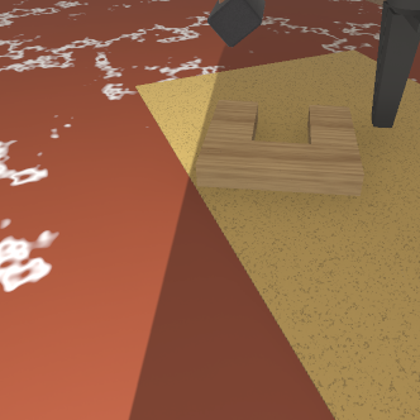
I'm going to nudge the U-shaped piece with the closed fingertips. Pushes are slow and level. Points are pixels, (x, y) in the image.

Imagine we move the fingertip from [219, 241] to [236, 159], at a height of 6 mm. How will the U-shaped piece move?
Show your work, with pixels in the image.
In the image, it goes mostly up.
The center of mass is at [281, 146].
The push's line passes left of the center of mass.
Pushing up, left of the center of mass, turns it clockwise.
Answer: It slides, and turns clockwise by about 15° (seen from above).
